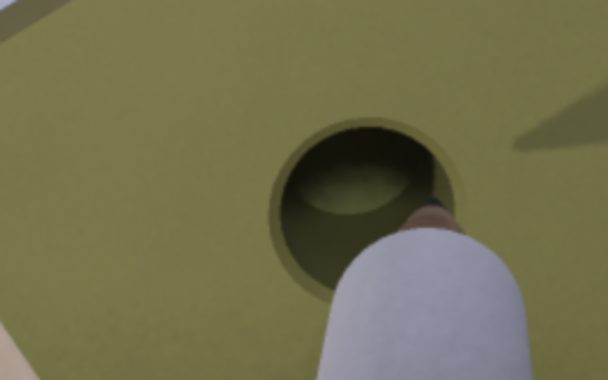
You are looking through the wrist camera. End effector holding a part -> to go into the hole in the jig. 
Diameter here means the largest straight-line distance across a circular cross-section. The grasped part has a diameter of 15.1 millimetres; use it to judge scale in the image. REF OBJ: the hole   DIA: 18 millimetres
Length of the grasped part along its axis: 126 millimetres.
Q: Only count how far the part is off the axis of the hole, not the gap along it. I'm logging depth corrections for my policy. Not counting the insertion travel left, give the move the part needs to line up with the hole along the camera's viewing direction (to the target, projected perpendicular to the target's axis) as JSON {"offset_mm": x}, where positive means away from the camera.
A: {"offset_mm": 2}
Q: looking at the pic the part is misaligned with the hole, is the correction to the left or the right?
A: to the left
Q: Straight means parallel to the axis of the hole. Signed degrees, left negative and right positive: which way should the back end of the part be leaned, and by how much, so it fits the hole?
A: +6°
